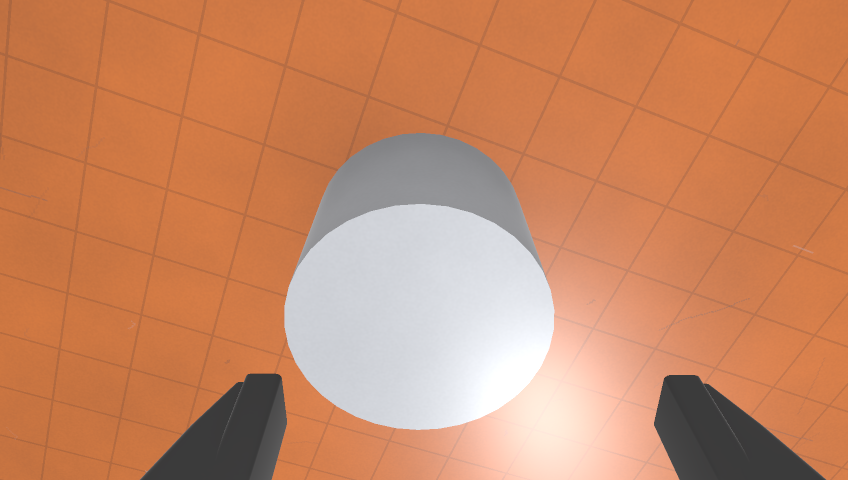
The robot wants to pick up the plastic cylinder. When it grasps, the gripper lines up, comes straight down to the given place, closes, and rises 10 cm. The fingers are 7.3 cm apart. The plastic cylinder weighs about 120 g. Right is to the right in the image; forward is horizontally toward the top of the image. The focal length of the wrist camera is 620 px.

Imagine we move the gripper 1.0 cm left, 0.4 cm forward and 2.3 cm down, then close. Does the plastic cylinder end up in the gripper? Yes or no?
Yes

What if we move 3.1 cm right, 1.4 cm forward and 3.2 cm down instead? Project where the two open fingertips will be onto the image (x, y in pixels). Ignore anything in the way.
[441, 258] and [755, 259]

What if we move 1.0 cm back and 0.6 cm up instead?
[284, 460] and [658, 461]

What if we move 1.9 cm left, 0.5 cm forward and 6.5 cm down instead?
[261, 232] and [516, 233]
